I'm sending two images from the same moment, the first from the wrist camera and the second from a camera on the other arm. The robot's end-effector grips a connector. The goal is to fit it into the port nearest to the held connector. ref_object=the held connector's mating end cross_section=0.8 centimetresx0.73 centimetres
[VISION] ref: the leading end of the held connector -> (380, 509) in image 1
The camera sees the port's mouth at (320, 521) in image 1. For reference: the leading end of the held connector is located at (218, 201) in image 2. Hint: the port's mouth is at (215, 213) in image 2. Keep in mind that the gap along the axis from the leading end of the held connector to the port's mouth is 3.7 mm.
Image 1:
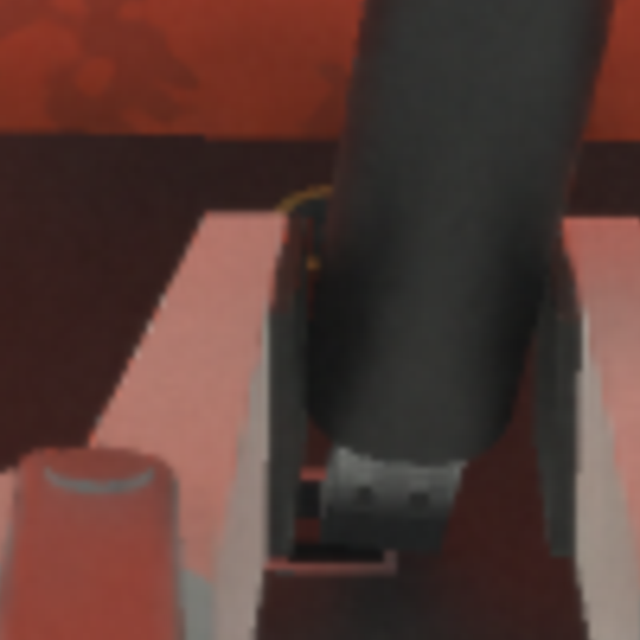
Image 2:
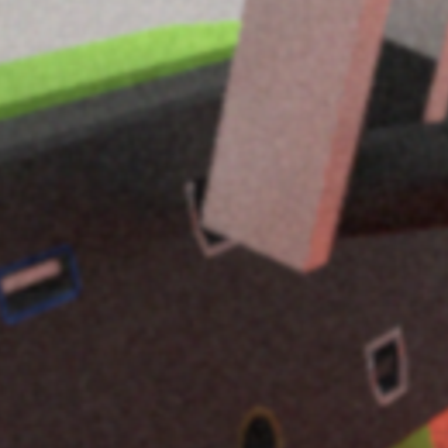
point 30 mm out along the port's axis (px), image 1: (315, 187)
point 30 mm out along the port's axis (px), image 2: (418, 206)
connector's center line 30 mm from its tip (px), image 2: (405, 179)
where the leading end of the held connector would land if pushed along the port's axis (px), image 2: (194, 202)
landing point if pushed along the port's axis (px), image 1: (380, 546)
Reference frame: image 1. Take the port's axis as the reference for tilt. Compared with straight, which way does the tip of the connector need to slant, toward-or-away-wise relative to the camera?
Toward the camera
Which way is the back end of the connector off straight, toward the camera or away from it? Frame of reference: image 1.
Toward the camera, by 5°.
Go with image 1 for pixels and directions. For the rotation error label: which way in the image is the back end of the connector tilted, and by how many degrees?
Right, 7°
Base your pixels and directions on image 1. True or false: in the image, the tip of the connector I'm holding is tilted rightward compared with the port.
False
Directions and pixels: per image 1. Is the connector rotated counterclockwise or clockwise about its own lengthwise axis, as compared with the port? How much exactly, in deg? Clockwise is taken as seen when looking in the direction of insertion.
0°
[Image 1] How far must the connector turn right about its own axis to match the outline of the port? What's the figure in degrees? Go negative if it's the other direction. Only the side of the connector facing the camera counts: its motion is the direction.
0
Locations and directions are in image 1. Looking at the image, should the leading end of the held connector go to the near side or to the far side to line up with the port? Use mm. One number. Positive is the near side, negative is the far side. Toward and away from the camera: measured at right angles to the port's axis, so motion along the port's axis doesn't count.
-2.5
